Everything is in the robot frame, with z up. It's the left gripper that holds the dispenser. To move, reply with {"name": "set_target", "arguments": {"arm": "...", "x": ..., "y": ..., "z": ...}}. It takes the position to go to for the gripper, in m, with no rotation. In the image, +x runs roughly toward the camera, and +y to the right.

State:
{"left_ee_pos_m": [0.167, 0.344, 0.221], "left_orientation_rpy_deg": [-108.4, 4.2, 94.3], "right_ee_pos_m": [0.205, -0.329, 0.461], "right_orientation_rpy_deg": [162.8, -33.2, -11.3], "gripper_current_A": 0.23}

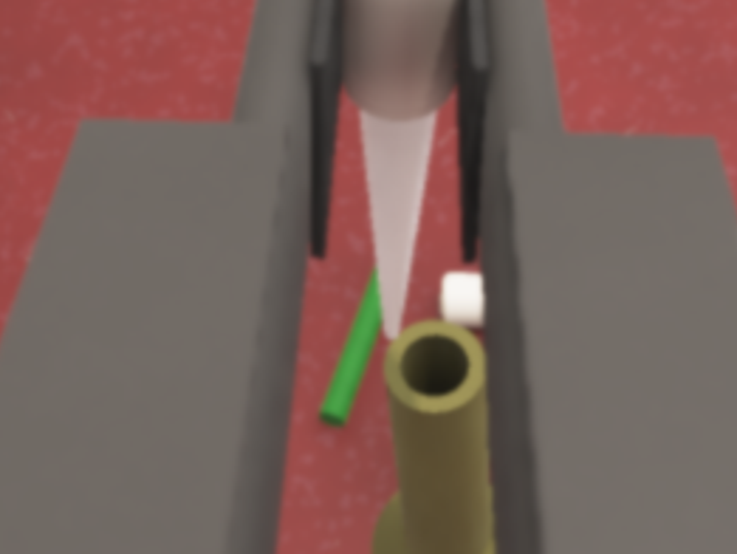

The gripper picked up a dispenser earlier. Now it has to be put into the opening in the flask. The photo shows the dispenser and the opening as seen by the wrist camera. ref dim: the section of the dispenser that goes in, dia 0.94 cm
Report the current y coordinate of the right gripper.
-0.329

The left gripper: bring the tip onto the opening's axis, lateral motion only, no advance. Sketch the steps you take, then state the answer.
Now at [0.167, 0.344, 0.221]
Move by [-0.001, 0.005, 0.000]
x: 0.167 - 0.001 = 0.166
y: 0.344 + 0.005 = 0.349
z: 0.221 + 0.000 = 0.221
Final answer: {"name": "set_target", "arguments": {"arm": "left", "x": 0.166, "y": 0.349, "z": 0.221}}

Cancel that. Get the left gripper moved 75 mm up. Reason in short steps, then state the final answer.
Now at [0.167, 0.344, 0.221]
Move by [0.000, 0.000, 0.075]
x: 0.167 + 0.000 = 0.167
y: 0.344 + 0.000 = 0.344
z: 0.221 + 0.075 = 0.296
Final answer: {"name": "set_target", "arguments": {"arm": "left", "x": 0.167, "y": 0.344, "z": 0.296}}
